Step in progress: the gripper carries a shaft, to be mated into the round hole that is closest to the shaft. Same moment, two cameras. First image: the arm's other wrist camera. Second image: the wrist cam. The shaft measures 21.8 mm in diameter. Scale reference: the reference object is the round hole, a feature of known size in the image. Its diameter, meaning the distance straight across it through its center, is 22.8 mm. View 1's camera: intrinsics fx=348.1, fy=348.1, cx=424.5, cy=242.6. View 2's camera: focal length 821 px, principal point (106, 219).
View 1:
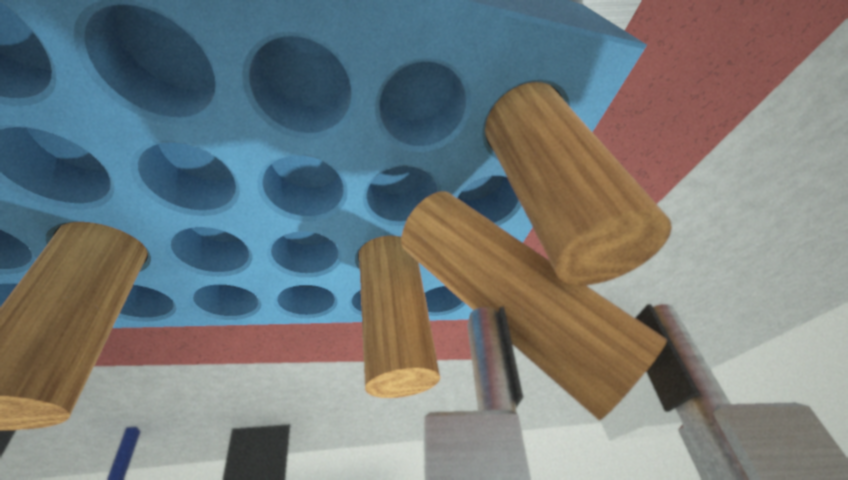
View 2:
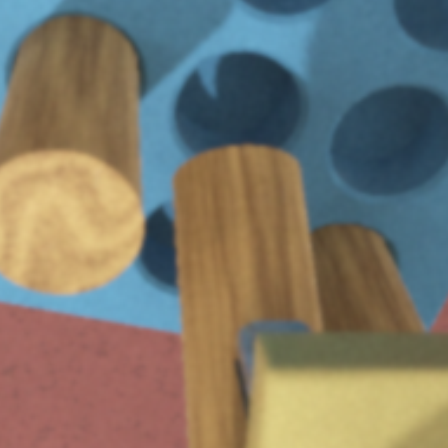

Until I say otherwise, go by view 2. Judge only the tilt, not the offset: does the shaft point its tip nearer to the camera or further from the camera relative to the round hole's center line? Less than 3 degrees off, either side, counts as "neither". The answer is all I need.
Nearer

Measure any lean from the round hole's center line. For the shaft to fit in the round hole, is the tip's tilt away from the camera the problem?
No

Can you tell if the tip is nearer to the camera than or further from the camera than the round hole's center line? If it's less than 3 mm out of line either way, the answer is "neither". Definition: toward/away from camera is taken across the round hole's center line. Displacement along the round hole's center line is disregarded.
Further

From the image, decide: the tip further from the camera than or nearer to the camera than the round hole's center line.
Further

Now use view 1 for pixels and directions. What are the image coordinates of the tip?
(429, 223)

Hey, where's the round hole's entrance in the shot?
(402, 198)

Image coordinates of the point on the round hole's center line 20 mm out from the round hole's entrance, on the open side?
(411, 244)

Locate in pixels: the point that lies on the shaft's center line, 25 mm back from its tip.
(492, 272)

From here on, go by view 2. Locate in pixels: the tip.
(235, 177)

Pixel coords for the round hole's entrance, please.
(238, 114)

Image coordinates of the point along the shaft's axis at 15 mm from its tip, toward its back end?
(243, 258)

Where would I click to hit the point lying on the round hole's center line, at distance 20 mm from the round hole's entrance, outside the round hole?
(253, 167)

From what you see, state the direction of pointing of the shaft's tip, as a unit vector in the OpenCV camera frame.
[-0.02, -0.90, 0.43]

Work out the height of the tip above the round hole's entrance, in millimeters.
11 mm

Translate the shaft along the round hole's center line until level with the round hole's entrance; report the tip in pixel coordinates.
(228, 147)

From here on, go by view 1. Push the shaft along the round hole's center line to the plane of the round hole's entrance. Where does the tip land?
(423, 199)

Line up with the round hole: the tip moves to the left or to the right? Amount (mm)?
Left, 6 mm

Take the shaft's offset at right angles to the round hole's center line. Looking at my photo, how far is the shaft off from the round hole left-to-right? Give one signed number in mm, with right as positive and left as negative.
+6 mm
